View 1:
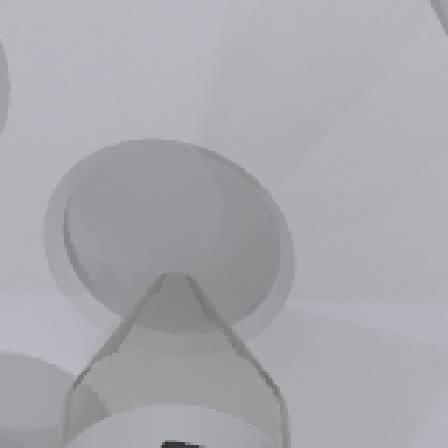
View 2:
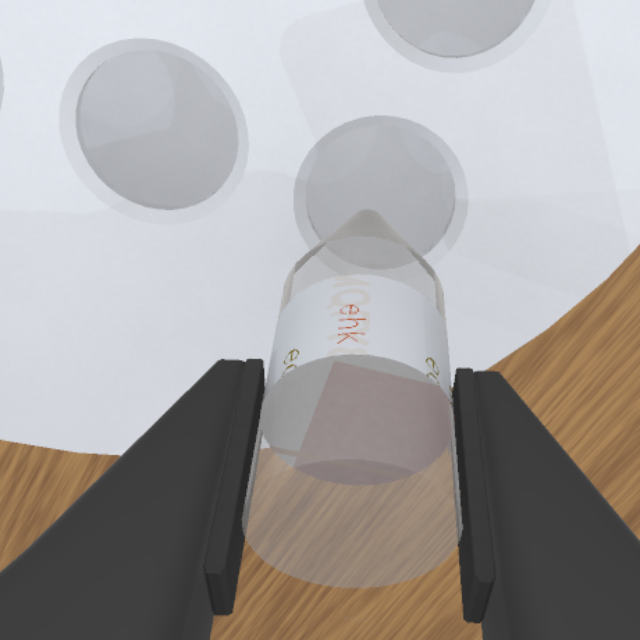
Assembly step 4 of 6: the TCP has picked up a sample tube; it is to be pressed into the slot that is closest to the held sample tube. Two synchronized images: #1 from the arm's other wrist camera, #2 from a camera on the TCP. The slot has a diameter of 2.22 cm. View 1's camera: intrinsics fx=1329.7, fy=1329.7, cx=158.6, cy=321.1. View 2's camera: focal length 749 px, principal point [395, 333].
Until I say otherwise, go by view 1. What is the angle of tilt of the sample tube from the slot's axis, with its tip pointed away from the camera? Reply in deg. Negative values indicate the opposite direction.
-1.9

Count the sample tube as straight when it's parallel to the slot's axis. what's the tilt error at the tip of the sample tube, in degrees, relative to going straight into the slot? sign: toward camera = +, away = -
+1.9°

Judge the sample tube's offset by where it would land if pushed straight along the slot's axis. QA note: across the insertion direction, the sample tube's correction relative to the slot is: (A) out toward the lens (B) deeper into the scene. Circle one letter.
A

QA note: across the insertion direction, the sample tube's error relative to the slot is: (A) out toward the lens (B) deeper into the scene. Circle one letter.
B

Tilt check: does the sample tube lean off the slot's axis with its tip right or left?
left

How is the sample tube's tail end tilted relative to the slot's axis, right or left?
right
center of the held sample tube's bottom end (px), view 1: [175, 292]
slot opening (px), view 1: [167, 253]
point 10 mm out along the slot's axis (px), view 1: [145, 311]
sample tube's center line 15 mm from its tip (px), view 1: [174, 400]
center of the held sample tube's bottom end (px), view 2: [367, 224]
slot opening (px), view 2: [381, 204]
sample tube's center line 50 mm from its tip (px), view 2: [353, 517]
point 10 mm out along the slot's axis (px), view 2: [383, 229]
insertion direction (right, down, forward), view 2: [-0.05, -0.48, 0.87]
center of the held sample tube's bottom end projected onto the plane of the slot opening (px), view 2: [367, 217]
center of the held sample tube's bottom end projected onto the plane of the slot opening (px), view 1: [181, 276]
